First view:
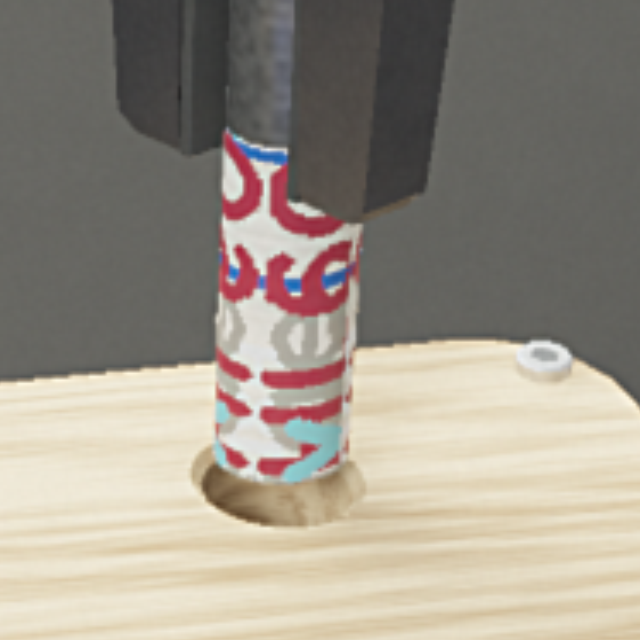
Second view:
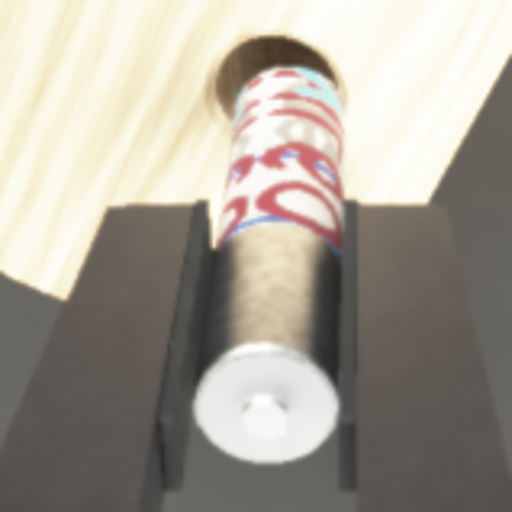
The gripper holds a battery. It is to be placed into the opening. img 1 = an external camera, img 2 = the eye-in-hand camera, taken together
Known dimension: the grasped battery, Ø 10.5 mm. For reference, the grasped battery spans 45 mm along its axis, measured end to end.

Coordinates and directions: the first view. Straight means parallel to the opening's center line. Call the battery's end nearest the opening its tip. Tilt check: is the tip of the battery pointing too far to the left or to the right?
right
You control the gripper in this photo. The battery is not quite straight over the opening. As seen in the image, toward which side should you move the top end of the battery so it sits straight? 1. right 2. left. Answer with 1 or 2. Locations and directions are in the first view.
1
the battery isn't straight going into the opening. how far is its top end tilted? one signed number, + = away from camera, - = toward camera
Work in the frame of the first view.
+5°
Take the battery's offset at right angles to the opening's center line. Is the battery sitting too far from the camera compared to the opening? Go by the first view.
Yes
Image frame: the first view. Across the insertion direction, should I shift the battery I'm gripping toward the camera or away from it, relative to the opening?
I should shift it toward the camera.
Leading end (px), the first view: (280, 456)
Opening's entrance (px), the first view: (277, 479)
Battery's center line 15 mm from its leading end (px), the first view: (288, 278)
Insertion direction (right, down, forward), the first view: [-0.01, 0.75, 0.66]
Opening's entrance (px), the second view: (275, 95)
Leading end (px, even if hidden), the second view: (291, 115)
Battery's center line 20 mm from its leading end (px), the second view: (281, 228)
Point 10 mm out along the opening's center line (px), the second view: (256, 147)
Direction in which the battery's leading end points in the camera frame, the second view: [0.00, -0.49, 0.87]
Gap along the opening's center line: 0.7 mm
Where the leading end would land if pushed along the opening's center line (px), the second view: (292, 111)
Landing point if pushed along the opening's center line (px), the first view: (279, 464)
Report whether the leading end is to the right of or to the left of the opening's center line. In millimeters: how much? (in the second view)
2.0 mm right
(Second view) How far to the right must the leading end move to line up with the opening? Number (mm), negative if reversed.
-2.0
